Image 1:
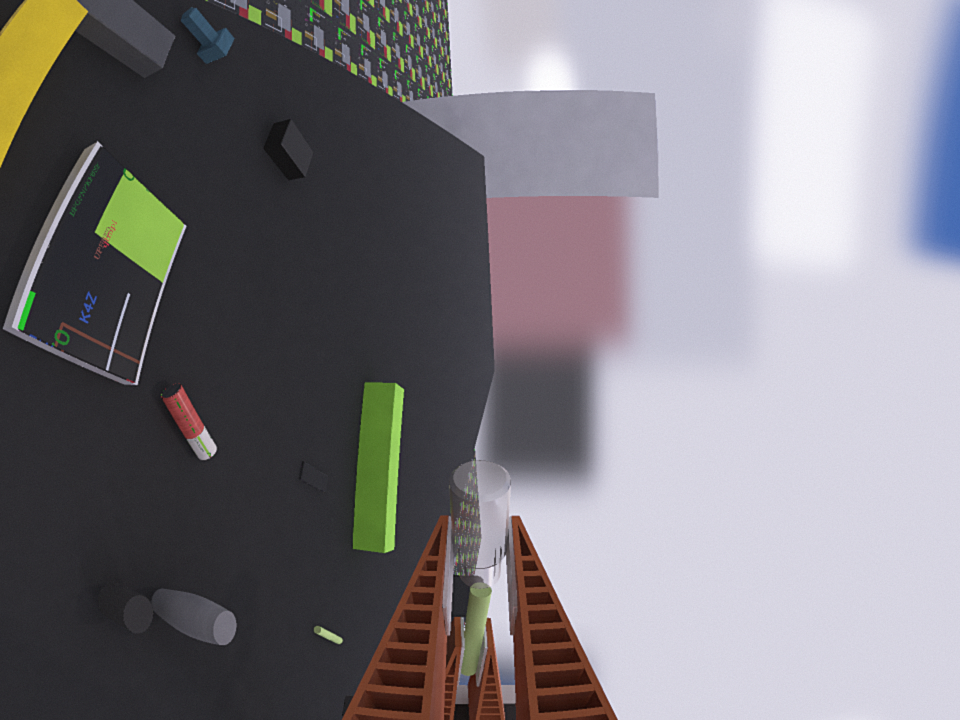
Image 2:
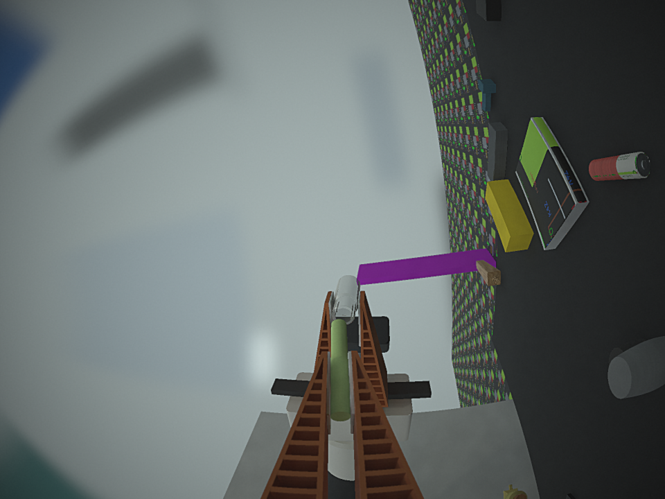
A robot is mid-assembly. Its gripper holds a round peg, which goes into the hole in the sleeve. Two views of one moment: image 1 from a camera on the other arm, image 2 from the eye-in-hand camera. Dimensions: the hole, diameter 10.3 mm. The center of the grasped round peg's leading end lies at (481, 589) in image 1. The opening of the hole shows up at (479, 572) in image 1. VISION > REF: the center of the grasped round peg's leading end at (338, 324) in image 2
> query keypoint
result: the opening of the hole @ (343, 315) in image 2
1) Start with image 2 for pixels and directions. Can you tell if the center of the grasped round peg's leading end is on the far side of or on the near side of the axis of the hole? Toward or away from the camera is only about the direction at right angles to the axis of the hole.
near side
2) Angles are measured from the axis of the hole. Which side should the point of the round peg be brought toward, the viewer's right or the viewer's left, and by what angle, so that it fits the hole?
The viewer's right, 8°
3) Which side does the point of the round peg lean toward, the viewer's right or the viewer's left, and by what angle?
The viewer's left, 8°
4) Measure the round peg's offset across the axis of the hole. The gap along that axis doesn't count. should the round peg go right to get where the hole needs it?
yes
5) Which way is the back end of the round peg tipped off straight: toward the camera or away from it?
The back end is tipped away from the camera.
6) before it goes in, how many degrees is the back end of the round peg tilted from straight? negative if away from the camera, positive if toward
-9°
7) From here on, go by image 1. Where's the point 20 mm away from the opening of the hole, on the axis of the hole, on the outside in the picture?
(479, 602)
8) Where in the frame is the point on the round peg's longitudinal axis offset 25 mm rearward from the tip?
(474, 629)
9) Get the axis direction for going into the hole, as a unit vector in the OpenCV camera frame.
[0.00, -0.89, -0.45]
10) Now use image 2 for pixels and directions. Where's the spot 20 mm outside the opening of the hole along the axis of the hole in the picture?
(340, 334)
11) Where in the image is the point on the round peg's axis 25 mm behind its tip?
(339, 359)
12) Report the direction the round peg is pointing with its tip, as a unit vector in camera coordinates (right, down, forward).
[0.00, -0.46, 0.89]
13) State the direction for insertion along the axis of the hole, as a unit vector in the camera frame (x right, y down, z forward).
[0.12, -0.31, 0.94]
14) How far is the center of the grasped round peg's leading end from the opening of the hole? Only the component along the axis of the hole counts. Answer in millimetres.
19.0 mm
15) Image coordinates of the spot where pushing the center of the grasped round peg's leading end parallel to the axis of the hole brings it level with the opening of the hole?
(342, 307)
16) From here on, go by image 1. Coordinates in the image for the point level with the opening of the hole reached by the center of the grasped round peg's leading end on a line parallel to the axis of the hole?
(481, 560)
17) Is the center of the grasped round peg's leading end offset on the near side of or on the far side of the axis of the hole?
far side
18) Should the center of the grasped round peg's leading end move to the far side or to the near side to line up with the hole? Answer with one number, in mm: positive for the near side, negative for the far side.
5.4
